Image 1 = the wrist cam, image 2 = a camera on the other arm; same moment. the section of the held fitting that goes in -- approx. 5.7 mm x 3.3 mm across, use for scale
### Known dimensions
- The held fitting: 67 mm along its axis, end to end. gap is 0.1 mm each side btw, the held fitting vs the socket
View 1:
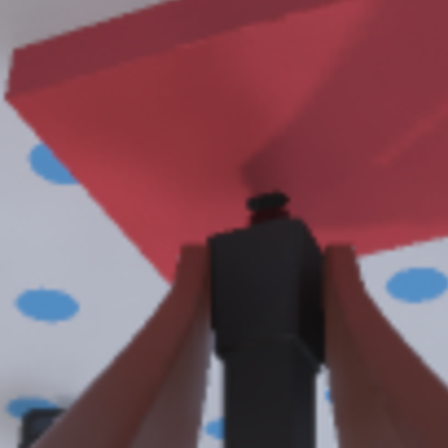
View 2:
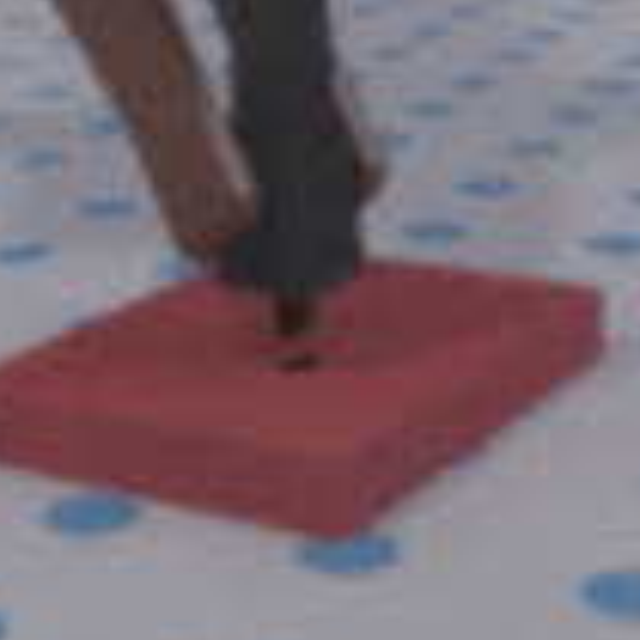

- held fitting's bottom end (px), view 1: (269, 215)
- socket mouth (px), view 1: (267, 202)
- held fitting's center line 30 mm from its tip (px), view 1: (269, 419)
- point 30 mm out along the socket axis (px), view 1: (267, 400)
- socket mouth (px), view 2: (301, 363)
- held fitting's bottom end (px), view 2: (294, 331)
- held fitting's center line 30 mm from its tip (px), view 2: (281, 62)
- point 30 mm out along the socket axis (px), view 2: (288, 93)
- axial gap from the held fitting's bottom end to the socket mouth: 3 mm
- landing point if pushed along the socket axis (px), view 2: (295, 359)
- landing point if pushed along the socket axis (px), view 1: (269, 195)
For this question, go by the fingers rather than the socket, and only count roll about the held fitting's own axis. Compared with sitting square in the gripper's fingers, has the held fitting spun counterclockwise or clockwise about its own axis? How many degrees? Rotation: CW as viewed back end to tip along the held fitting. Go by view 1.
Can't tell exactly from this view: probably between 13° clockwise and 28° counterclockwise. I'd look again from closer, or from another side.
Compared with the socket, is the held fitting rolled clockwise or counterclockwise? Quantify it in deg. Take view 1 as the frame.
Unclear from this view: probably between 29° clockwise and 12° counterclockwise. A closer look or another angle would help.
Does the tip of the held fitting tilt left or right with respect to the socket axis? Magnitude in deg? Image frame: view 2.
0°
